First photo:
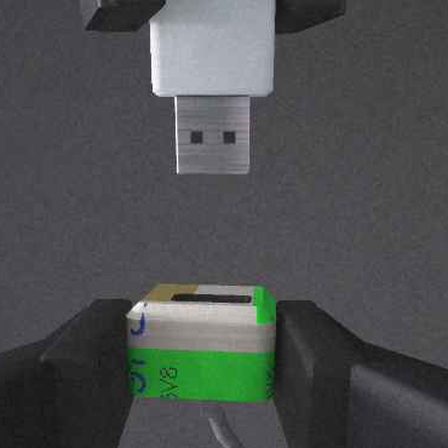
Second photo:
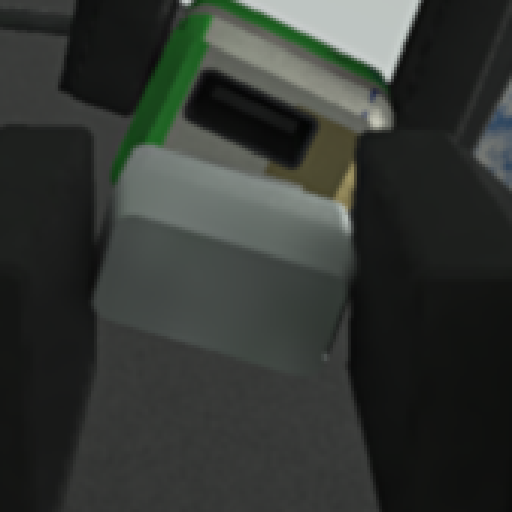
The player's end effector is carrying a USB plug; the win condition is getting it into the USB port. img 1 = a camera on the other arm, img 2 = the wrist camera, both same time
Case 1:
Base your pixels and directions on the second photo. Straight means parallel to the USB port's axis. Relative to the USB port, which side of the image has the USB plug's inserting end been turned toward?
Left

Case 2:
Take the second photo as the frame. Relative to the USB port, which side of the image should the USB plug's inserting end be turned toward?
Right

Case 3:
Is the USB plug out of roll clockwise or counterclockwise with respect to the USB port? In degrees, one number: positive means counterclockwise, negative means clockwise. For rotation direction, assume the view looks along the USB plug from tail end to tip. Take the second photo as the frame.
8.3

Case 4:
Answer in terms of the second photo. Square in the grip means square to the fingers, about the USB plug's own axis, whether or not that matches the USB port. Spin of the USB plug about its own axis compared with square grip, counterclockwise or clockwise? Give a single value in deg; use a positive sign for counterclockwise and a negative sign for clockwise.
-16.3

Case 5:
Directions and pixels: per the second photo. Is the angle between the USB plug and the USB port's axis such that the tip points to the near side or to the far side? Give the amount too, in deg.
5.2 degrees to the far side

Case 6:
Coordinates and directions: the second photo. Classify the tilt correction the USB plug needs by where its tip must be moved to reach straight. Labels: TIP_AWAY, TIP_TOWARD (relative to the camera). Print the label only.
TIP_TOWARD

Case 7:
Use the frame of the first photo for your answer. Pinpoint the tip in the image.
(212, 172)

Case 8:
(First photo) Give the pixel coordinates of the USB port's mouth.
(211, 298)

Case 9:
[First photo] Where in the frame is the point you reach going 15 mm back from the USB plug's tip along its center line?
(212, 75)

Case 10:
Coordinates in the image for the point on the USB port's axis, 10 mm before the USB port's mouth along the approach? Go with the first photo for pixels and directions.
(212, 241)

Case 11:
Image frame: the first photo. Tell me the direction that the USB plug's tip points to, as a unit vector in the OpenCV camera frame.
[0.00, 0.94, 0.34]

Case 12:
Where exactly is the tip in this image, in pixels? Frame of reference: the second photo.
(233, 189)

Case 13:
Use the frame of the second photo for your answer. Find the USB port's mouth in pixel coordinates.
(251, 118)

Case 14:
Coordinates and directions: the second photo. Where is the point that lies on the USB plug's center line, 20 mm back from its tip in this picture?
(226, 246)

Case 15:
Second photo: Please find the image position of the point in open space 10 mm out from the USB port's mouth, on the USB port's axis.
(244, 144)

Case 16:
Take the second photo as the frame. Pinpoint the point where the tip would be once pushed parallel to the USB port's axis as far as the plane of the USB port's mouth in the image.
(247, 128)

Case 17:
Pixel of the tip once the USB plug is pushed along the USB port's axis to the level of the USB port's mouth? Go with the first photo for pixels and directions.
(211, 297)
